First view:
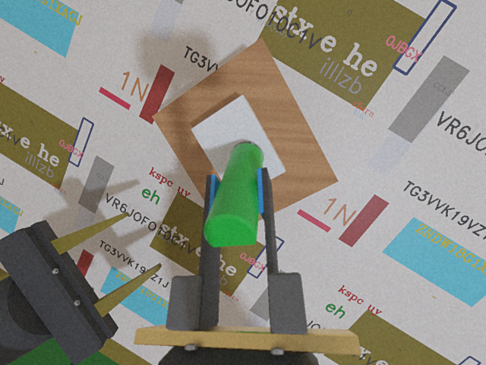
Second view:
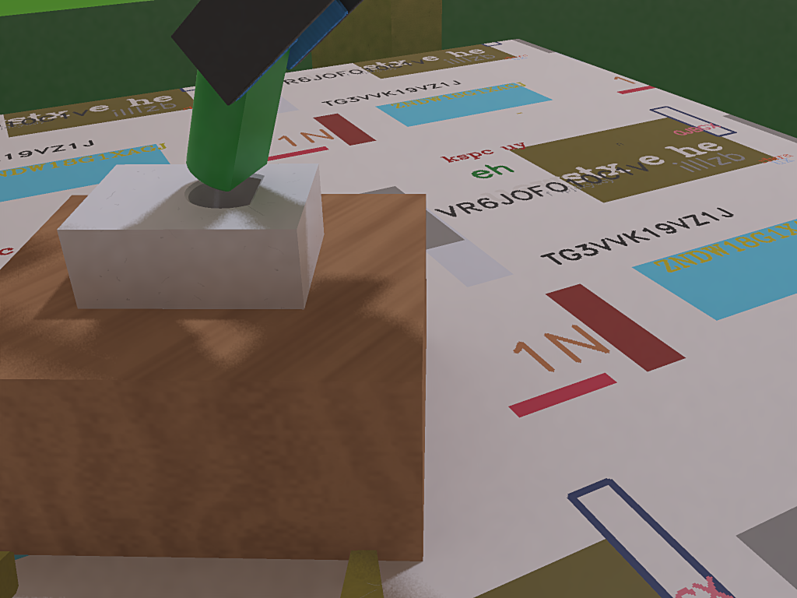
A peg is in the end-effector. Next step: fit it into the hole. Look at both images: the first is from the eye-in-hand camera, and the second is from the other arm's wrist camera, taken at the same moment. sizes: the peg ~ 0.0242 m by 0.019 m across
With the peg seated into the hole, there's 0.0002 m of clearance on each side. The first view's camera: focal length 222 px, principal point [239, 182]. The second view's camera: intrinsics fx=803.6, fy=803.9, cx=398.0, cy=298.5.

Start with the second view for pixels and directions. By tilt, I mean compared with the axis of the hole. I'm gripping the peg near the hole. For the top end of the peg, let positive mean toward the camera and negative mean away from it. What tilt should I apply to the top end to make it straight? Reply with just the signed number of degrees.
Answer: -14
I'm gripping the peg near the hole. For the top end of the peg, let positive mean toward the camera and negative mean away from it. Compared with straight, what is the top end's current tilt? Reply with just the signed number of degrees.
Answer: 14
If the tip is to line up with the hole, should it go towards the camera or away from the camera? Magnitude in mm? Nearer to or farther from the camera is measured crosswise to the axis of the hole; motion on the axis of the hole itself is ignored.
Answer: towards, 1.3 mm
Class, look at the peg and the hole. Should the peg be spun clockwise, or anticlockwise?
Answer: anticlockwise
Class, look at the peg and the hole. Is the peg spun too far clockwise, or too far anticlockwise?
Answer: clockwise
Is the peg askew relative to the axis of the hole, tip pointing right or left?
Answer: left
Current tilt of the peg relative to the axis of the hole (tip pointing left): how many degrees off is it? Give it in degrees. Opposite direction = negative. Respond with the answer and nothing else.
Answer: +14
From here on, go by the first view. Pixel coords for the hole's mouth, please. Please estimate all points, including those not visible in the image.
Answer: [246, 158]
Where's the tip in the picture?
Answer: [247, 157]
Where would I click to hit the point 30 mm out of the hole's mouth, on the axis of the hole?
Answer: [241, 163]
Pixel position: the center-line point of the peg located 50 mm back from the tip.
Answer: [238, 197]
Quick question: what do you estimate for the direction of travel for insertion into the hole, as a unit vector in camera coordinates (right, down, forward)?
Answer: [0.15, -0.22, 0.96]
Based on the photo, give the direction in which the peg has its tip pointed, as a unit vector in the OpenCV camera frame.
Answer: [0.13, -0.53, 0.84]
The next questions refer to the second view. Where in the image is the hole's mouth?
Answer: [230, 189]
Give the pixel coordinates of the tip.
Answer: [228, 170]
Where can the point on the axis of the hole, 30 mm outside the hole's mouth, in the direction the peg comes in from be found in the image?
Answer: [216, 88]
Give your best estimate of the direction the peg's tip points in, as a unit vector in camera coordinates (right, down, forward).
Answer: [-0.27, 0.73, 0.63]
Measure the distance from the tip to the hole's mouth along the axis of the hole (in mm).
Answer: 5.5 mm
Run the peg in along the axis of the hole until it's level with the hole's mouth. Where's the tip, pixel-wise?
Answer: [230, 187]
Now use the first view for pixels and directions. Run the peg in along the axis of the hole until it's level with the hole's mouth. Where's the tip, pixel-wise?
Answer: [248, 157]
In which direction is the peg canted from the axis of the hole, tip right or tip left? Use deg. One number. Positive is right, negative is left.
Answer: -1
